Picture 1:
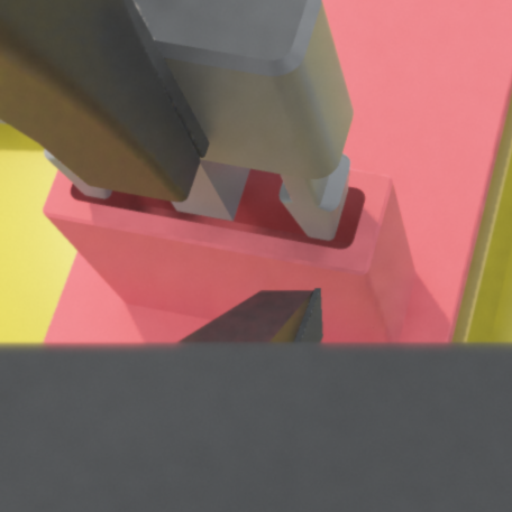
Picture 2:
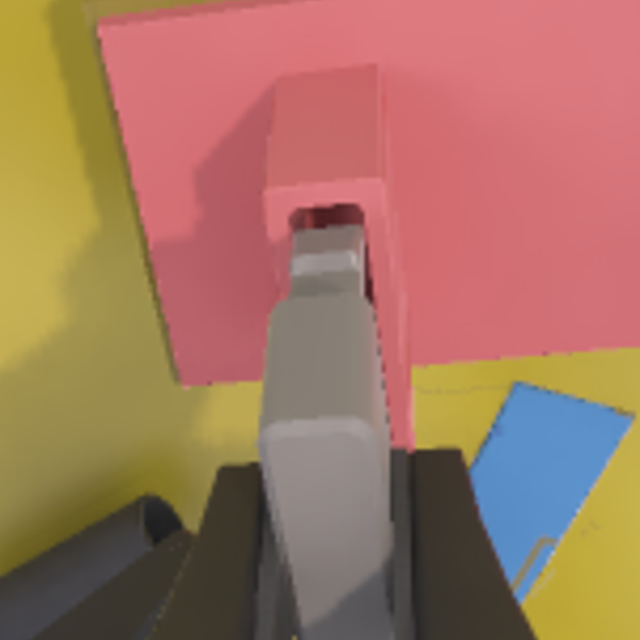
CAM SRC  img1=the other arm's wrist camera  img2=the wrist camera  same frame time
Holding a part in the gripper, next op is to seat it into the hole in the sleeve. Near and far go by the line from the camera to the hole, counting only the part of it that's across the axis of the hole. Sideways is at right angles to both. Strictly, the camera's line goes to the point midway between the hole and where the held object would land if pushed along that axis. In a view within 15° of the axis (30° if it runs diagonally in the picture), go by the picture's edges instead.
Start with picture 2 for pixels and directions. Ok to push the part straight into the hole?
Yes. It's lined up and straight, so slide it straight in.
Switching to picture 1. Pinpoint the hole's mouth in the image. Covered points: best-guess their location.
(217, 194)
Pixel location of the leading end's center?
(215, 189)
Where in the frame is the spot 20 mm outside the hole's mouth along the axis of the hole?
(169, 110)
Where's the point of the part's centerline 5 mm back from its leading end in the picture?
(204, 170)
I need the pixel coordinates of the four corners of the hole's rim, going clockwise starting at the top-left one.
(89, 139), (368, 189), (350, 251), (66, 198)
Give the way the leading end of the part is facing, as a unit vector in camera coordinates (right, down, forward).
[0.00, 0.35, 0.94]
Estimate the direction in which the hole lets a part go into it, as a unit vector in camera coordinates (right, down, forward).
[0.00, 0.35, 0.94]
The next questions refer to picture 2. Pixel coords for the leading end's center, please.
(343, 342)
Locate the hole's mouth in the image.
(343, 336)
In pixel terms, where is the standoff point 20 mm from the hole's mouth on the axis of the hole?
(341, 443)
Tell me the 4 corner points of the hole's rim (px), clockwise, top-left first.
(286, 209), (362, 201), (393, 449), (326, 454)
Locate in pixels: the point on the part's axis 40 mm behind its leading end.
(338, 583)
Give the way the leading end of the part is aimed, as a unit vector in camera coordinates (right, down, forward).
[0.07, -0.62, 0.78]
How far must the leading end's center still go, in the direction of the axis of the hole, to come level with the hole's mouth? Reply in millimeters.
1 mm
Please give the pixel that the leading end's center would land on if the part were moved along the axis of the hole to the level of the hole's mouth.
(343, 337)
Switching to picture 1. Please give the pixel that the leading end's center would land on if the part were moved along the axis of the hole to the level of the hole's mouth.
(218, 194)
